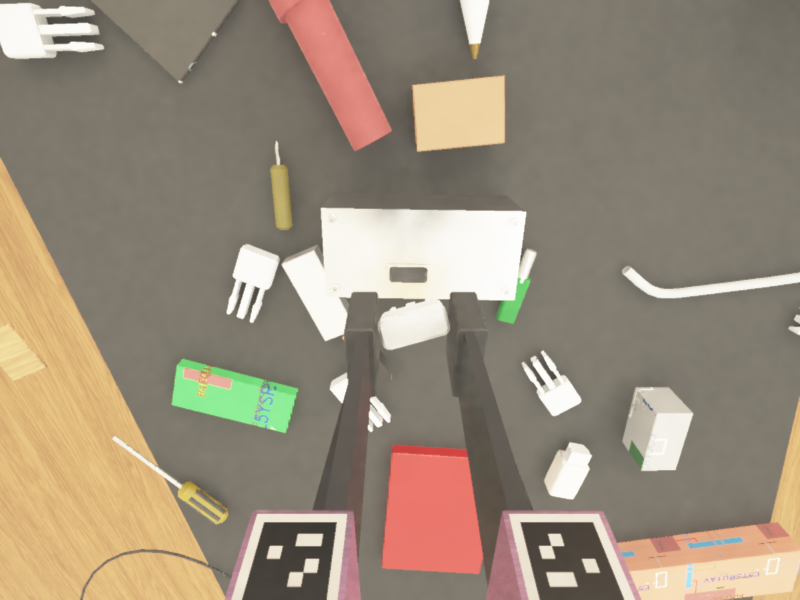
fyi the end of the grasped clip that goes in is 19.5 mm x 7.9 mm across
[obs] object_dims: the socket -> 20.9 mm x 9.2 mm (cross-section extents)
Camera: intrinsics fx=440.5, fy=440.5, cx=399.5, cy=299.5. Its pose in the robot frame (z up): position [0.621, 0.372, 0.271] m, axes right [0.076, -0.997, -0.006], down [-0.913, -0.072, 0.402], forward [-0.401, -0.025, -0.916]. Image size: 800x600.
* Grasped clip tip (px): [412, 311]
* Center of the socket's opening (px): [408, 274]
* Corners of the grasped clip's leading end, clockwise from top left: [391, 307], [429, 297], [434, 314], [395, 325]
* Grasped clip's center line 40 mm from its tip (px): [413, 323]
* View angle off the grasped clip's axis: 6.4°
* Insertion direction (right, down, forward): [0.01, -0.40, 0.92]
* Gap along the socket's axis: 49.2 mm
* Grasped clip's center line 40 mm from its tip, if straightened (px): [415, 358]
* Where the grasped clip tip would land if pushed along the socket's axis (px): [410, 272]
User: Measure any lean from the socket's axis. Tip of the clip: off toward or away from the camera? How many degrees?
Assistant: Away, 18.8°
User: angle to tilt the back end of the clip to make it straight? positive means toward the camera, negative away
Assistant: -18.8°
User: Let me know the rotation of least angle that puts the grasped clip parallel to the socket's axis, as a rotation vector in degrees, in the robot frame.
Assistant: [2, -19, 0]
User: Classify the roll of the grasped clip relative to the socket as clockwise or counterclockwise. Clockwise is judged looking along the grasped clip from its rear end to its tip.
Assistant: Counterclockwise
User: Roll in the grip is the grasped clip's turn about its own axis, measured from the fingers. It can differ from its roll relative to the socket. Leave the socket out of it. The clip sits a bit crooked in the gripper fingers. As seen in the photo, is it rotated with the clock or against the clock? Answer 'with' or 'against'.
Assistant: against
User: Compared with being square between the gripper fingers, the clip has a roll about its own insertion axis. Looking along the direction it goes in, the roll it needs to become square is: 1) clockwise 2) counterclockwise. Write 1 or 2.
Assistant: 1
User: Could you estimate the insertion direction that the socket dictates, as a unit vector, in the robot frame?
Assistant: [0.00, 0.00, -1.00]
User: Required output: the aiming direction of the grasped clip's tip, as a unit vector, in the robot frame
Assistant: [-0.32, -0.04, -0.95]
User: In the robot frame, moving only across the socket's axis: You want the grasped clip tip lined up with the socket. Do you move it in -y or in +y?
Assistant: +y
